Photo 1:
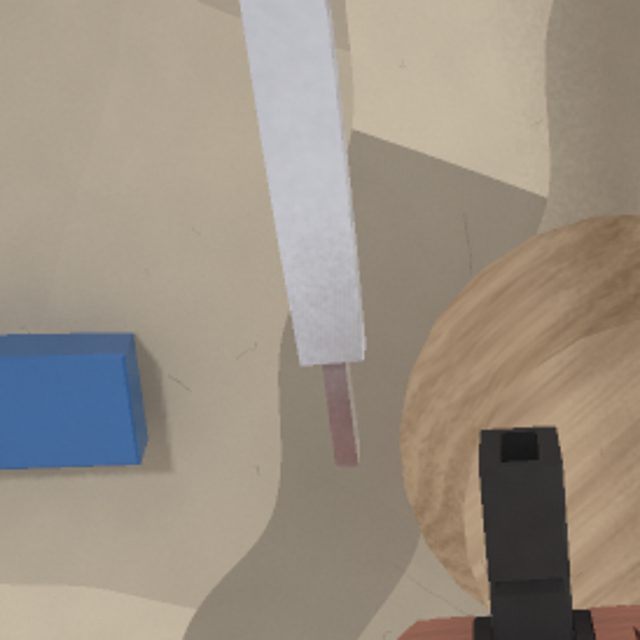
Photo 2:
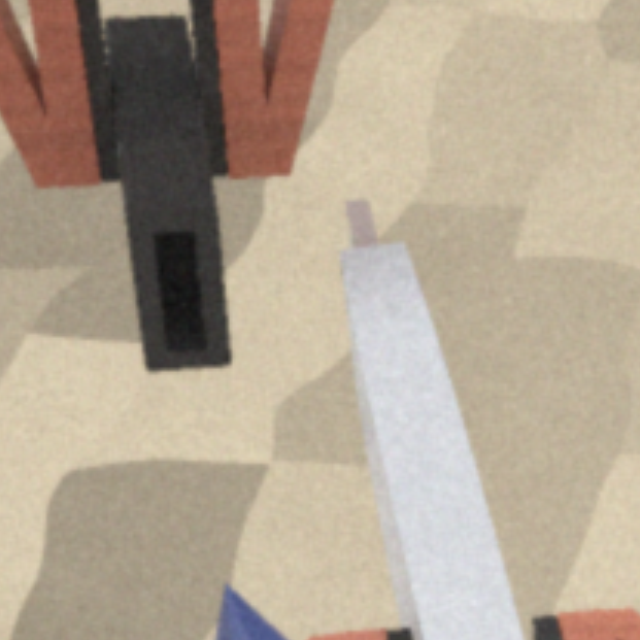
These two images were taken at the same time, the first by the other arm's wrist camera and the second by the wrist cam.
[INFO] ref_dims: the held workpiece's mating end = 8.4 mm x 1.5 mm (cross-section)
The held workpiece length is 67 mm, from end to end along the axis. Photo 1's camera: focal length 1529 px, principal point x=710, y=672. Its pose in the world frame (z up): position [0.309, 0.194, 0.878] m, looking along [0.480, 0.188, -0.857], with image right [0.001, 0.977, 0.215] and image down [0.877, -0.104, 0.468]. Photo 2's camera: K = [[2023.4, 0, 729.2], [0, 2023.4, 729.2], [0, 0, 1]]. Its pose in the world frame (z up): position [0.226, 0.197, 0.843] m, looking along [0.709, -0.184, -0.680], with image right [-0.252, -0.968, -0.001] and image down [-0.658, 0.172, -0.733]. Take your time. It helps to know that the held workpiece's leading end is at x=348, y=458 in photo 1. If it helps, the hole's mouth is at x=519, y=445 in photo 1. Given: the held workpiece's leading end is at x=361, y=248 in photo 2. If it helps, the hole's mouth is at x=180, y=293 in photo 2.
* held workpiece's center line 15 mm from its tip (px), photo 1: x=318, y=231
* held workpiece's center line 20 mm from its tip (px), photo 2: x=416, y=469
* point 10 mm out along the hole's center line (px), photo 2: x=194, y=393
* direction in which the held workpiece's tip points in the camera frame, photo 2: [-0.26, -0.79, 0.55]
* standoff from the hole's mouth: 0.4 mm
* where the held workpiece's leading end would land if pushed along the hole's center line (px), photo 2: x=360, y=244
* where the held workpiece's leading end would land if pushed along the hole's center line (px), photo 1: x=349, y=465
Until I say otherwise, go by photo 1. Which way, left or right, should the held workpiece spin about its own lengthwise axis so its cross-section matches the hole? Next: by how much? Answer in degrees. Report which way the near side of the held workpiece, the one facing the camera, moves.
4.2° left
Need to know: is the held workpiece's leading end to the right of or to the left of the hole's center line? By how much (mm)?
11.8 mm left
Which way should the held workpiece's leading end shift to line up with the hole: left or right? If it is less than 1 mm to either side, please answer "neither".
right
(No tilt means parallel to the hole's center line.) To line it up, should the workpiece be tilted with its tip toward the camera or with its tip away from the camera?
Tilt it 3.9° with its tip away from the camera.
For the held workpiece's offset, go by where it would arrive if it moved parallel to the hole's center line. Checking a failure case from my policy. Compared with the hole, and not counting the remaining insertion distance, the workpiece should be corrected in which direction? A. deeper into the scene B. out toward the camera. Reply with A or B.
A
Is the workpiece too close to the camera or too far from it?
Too close
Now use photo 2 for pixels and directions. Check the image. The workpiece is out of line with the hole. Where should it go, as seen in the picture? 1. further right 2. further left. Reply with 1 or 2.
2
